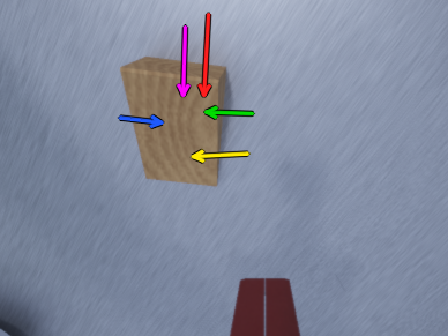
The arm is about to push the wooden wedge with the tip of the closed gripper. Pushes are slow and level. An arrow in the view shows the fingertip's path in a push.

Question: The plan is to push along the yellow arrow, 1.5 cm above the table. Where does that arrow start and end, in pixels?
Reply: From [247, 153] to [193, 156]

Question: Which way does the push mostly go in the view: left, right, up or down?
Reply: left

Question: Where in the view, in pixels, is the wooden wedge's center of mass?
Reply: [180, 113]

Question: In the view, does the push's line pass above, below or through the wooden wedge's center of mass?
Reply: Below it

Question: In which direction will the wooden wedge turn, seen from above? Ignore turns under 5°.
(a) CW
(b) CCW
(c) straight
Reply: a
